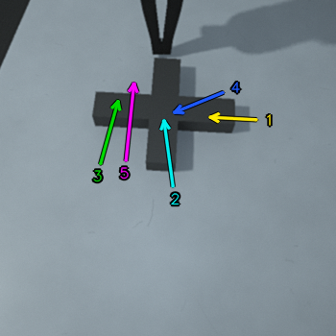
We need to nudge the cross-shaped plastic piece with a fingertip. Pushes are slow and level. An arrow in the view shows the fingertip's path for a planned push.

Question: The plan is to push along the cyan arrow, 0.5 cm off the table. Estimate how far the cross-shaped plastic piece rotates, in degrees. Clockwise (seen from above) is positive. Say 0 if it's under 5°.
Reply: 0
